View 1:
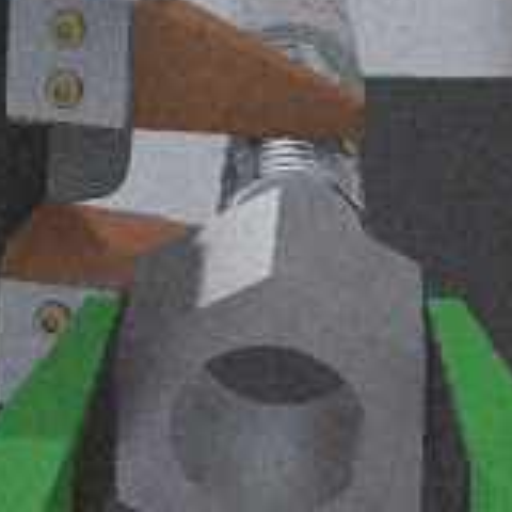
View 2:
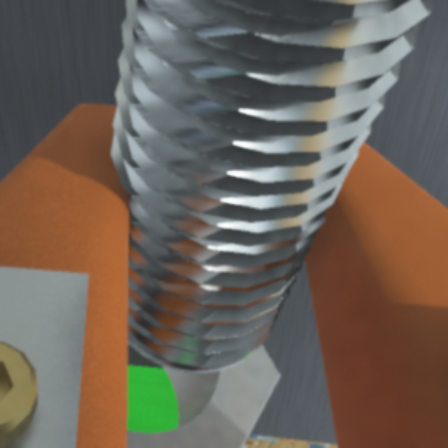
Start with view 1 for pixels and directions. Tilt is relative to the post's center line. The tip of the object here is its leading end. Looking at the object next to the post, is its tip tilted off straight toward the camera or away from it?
Its tip is tilted off toward the camera.
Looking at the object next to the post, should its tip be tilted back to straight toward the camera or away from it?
Its tip should be tilted back away from the camera.
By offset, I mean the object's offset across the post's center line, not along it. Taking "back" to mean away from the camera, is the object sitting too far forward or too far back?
too far back
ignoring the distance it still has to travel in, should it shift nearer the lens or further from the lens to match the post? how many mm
nearer the lens, 4.4 mm
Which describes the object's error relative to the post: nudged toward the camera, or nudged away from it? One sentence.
It's nudged away from the camera.
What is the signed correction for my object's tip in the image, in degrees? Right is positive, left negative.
-4°
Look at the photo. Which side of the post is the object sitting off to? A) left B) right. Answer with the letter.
A
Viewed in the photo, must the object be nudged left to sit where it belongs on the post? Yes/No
No
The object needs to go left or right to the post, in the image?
Right
